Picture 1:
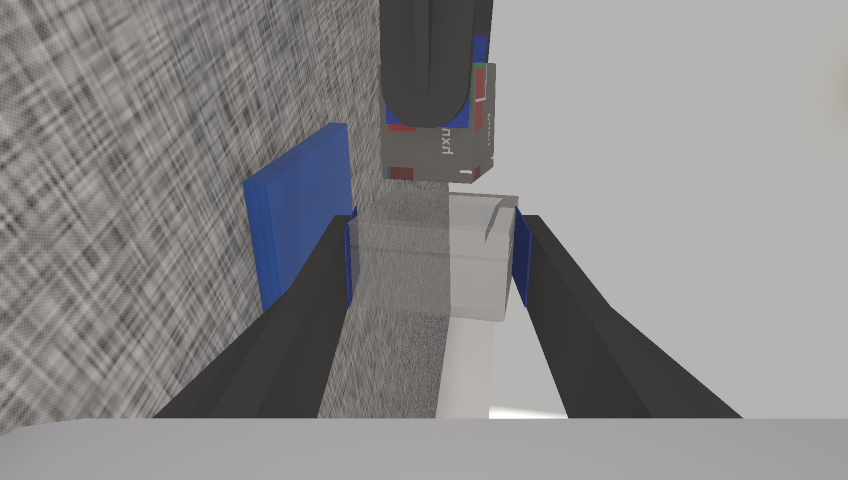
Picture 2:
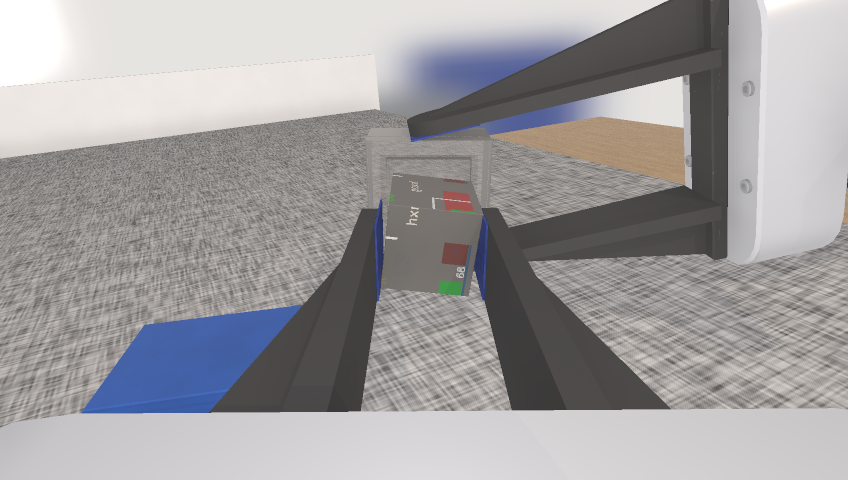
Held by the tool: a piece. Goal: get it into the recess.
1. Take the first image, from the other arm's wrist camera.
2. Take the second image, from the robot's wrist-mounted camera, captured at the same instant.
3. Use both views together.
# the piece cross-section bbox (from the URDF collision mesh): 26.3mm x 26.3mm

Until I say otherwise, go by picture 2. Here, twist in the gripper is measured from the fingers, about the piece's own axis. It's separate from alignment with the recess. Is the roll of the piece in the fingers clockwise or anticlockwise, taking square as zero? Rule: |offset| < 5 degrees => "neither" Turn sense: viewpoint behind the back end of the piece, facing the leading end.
Clockwise
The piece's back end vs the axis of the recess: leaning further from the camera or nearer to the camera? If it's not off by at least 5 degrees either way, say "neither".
neither
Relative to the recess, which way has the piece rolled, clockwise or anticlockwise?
Clockwise
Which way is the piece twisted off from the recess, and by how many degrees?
Clockwise, 7°
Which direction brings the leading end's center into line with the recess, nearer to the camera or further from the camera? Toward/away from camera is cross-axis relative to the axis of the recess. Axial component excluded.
Nearer
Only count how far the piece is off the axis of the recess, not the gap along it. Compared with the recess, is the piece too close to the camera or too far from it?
Too far
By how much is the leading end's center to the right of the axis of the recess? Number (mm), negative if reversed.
-0.7
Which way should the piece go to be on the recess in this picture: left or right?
right
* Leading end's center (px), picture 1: (440, 172)
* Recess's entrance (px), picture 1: (441, 207)
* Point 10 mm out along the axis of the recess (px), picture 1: (442, 175)
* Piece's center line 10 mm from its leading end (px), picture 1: (440, 138)
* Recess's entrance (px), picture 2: (428, 202)
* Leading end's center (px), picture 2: (427, 213)
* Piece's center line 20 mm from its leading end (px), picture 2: (429, 237)
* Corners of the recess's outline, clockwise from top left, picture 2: (385, 160), (472, 160), (469, 240), (387, 240)
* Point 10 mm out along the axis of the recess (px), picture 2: (429, 211)
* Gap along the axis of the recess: 10.6 mm
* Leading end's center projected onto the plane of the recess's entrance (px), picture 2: (426, 204)
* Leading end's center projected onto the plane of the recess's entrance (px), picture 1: (439, 206)
